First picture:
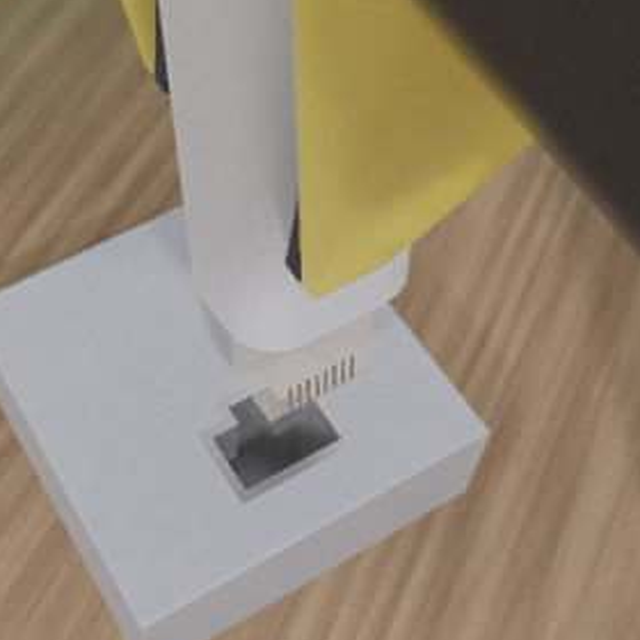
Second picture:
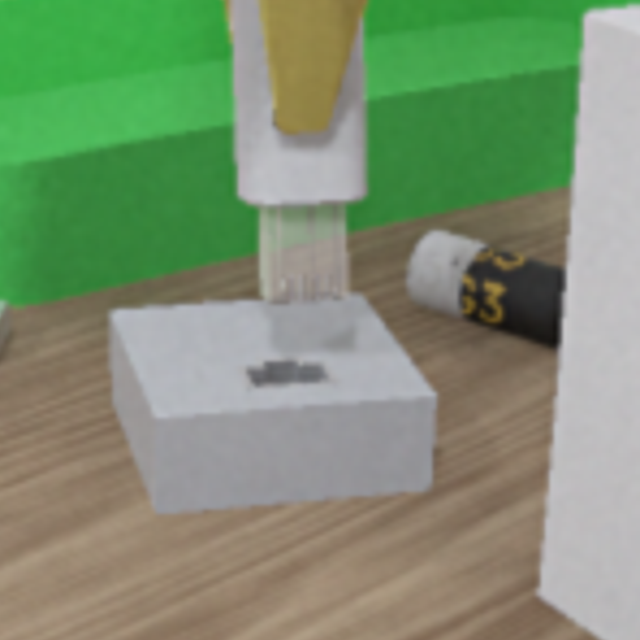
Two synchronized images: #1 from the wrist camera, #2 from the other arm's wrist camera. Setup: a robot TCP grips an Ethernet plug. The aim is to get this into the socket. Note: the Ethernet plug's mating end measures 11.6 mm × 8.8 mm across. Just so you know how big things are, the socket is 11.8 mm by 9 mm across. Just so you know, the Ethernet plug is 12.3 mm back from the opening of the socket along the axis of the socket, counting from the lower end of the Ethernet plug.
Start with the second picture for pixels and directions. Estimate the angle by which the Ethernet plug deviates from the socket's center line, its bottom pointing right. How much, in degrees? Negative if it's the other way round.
2
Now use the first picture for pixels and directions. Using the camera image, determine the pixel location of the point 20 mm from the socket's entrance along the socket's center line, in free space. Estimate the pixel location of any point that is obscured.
x=288, y=344
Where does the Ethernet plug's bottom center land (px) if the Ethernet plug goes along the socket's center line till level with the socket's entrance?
x=294, y=428
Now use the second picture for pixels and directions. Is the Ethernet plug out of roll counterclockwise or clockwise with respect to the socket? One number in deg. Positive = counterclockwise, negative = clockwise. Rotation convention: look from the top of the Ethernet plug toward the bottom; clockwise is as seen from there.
0
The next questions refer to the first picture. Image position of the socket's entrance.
x=276, y=438
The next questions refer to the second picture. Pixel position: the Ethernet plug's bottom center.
x=304, y=297
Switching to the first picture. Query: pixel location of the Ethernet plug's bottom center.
x=302, y=373
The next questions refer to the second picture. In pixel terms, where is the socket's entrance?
x=288, y=375
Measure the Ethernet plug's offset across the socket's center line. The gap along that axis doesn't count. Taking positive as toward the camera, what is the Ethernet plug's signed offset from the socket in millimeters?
-1 mm
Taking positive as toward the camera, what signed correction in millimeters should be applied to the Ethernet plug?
+1 mm
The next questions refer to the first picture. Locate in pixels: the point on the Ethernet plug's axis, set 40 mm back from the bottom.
x=293, y=61
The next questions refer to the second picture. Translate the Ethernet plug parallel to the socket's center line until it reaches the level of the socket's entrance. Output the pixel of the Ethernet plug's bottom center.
x=302, y=374
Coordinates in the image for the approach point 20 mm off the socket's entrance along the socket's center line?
x=290, y=249
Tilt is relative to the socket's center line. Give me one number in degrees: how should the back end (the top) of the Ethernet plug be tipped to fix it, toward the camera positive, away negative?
+9°
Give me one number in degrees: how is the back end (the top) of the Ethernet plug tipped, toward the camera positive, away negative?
-9°
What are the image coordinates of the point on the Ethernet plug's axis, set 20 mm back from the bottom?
x=301, y=164
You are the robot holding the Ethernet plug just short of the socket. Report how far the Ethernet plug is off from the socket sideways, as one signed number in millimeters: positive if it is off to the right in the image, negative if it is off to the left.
+2 mm
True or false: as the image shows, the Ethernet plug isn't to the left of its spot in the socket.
True
